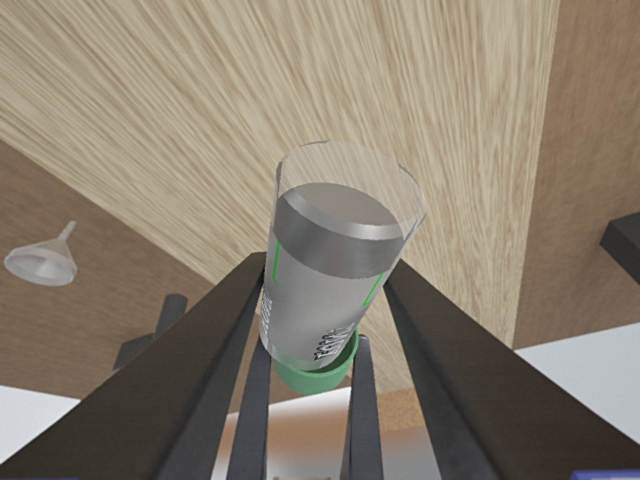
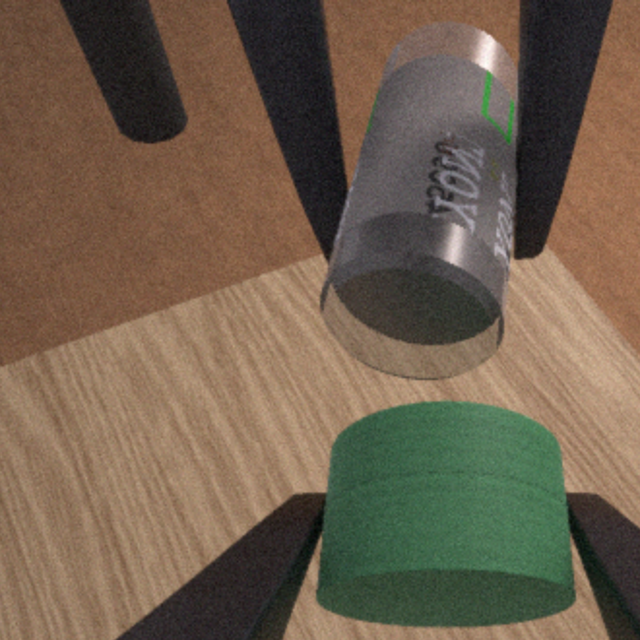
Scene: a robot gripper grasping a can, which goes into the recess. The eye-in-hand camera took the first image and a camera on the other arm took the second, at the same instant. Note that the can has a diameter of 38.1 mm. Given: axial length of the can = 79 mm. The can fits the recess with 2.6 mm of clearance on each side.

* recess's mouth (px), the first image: [315, 330]
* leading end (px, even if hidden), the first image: [303, 326]
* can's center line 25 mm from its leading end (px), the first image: [314, 295]
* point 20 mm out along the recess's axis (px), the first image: [318, 311]
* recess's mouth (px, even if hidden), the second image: [446, 461]
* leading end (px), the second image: [410, 331]
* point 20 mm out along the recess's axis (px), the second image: [446, 379]
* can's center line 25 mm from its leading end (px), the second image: [426, 244]
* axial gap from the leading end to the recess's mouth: 2.45 cm
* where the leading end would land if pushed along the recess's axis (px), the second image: [406, 436]
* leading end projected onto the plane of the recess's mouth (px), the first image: [300, 350]
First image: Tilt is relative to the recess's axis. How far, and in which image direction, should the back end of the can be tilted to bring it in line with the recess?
6° to the left
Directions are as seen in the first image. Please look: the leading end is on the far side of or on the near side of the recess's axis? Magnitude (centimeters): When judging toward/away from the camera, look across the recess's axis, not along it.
1.13 cm to the near side
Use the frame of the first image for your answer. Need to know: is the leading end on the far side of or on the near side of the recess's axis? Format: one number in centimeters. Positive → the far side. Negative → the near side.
-1.13
